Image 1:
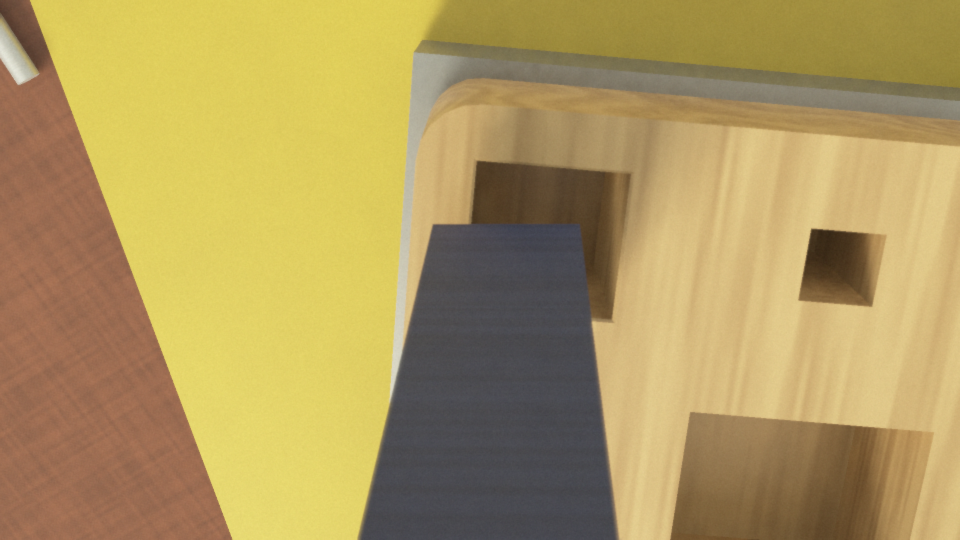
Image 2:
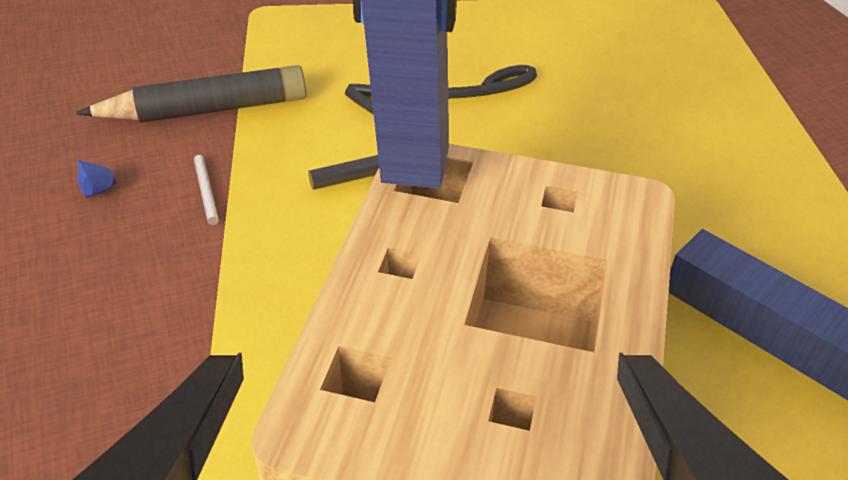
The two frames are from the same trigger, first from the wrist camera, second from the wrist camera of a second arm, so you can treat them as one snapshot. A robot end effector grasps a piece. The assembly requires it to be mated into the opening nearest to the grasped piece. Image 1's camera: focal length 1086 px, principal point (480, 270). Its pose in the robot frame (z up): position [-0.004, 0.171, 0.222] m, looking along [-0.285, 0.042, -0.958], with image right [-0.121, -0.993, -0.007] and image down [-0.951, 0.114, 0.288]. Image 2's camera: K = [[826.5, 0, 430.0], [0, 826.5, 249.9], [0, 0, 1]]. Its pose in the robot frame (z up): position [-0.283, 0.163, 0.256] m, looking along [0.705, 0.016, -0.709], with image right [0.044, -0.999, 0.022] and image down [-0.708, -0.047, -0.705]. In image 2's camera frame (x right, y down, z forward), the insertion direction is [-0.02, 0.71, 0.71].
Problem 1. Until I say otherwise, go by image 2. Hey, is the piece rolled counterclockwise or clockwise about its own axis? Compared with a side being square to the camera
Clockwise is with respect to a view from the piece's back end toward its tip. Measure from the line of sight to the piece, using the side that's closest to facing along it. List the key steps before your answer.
Across its tip, its midline runs from (386, 161) to (445, 166)
Square to the camera, that would run from (385, 165) to (445, 162)
So it's rolled about 12° clockwise
Answer: clockwise
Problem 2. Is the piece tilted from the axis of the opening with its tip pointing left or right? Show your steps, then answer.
Tip at (415, 164)
50 mm back along its center line: (408, 48)
If it were straight, that would be at (417, 40)
The difference has a component of 7.9 px left
At about 3.2 px/mm, that's 7.9 / 3.2 = 2.5 mm
Its back end leans asin(2.5 / 50) = 3° that way, so its tip points right
Answer: right
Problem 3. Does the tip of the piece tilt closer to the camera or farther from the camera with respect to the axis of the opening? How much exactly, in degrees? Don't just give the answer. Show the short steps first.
If it were straight, the piece would be seen about 51° from end-on
It's seen about 46° from end-on
Its back end leans 51 - 46 = 5° closer to the camera, so its tip points farther from the camera
Answer: farther, 5°
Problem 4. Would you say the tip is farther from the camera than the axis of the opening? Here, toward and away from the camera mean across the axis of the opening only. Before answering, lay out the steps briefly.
Image 2: tip at (415, 164), opening at (434, 175)
Image 1: tip at (506, 291), opening at (545, 242)
Let g be the gap along the axis, d the offset away from image 2's camera, and s the offset to the right in image 2
s ≈ -7.0 mm
In image 2 it looks 4.0 mm out along the axis: 0.77 g + 0.64 d + 0.01 s = 4.0
In image 1 it looks 6.0 mm out along the axis: 0.27 g - 0.96 d + 0.04 s = 6.0
Solving: g = 8.7 mm, d = -4.1 mm
Answer: no
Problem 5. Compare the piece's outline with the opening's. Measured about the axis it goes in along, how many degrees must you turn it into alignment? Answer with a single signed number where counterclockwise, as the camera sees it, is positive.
-6 degrees
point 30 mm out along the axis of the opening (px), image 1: (557, 304)
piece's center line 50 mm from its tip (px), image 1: (497, 480)
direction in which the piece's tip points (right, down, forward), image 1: [0.04, -0.38, 0.92]
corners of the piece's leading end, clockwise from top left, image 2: (391, 141), (449, 146), (440, 188), (380, 182)
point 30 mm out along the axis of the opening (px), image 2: (436, 108)
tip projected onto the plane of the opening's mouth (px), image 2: (415, 182)
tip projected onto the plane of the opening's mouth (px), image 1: (505, 274)
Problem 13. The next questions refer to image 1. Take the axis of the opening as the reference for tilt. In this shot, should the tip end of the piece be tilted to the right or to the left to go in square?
It should be tilted to the left.
